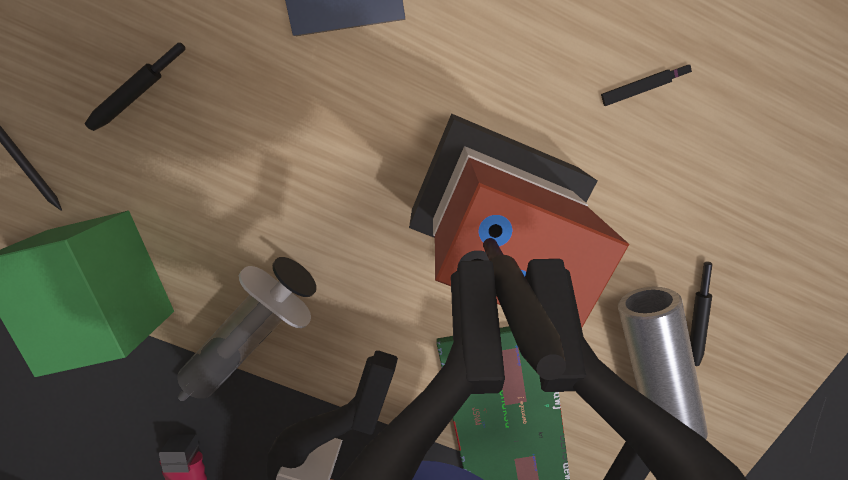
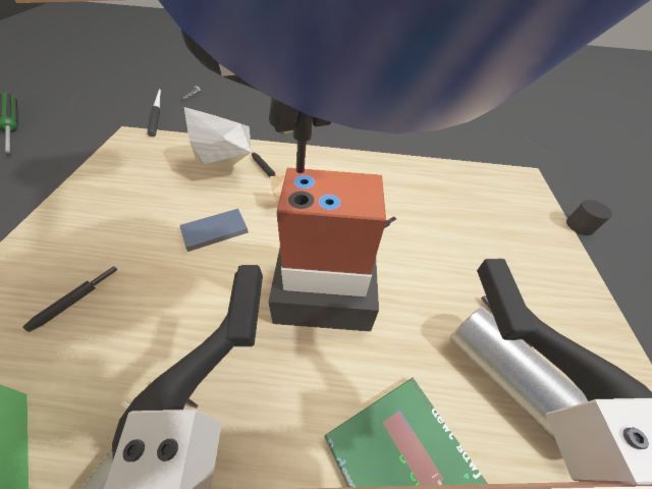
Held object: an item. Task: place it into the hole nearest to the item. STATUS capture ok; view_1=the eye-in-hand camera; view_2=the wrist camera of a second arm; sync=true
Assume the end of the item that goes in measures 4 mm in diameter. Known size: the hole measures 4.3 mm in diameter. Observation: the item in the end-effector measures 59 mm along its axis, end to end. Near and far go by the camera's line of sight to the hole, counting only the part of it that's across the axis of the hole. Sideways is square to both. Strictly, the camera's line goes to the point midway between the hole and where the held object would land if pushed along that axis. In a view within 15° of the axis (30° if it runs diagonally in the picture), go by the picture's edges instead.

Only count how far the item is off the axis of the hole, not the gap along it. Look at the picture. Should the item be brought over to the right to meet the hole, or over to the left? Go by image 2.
right
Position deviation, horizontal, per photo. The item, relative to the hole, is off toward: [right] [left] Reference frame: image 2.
Left
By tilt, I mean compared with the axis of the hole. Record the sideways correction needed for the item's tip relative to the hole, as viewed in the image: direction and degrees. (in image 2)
Right, 3.8°
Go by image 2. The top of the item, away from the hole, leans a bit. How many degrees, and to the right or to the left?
3.8° to the right
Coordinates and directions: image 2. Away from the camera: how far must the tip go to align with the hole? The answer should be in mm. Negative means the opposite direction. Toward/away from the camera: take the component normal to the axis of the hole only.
+2
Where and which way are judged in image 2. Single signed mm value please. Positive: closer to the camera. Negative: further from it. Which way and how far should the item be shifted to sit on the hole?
-2
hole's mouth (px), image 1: [495, 230]
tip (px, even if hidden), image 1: [489, 243]
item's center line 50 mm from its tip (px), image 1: [536, 337]
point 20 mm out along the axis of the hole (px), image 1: [504, 255]
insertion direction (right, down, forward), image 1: [-0.01, -0.31, 0.95]
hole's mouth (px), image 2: [304, 181]
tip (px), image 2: [300, 171]
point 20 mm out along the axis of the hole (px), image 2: [304, 145]
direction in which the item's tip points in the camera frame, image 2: [-0.11, 0.65, 0.75]
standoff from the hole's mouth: 7 mm
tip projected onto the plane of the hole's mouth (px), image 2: [300, 184]
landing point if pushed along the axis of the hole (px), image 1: [486, 235]
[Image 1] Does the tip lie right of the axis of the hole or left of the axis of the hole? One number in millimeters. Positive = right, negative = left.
-3
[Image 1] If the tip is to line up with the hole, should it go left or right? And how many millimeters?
right, 3 mm
